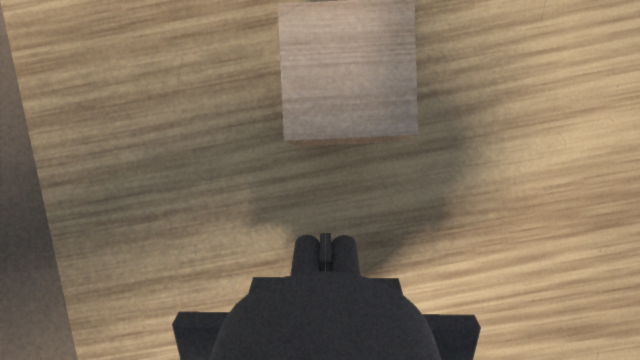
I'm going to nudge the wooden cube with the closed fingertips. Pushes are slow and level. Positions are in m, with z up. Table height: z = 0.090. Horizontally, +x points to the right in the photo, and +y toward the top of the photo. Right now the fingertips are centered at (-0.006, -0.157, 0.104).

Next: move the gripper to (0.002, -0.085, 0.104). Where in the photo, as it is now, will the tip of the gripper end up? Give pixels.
(345, 80)

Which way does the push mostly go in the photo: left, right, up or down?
up

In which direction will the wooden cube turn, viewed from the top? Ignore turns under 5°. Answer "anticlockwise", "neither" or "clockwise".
neither
